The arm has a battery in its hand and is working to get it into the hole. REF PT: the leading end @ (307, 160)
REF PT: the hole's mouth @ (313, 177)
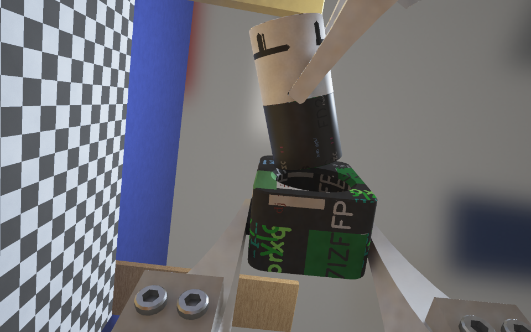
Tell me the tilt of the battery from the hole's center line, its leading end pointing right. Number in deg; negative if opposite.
15.4

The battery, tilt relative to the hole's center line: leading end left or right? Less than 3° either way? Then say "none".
right

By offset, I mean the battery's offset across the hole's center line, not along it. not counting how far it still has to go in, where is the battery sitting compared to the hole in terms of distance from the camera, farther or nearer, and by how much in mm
farther, 9 mm

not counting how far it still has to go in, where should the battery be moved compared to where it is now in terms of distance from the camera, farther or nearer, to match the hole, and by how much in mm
nearer, 9 mm

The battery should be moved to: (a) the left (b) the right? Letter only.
b

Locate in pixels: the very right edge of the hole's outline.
(351, 182)

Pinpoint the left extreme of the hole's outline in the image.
(276, 173)

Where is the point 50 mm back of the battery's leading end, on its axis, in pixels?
(285, 23)

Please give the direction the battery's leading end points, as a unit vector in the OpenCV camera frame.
[0.19, 0.96, 0.23]

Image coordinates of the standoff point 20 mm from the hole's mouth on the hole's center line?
(319, 122)

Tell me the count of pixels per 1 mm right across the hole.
2.8

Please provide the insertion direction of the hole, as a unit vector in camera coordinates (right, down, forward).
[-0.08, 0.97, 0.24]

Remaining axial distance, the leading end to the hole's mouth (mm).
4 mm

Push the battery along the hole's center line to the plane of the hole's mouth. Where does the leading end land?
(306, 170)

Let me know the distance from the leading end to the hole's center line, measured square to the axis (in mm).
9 mm
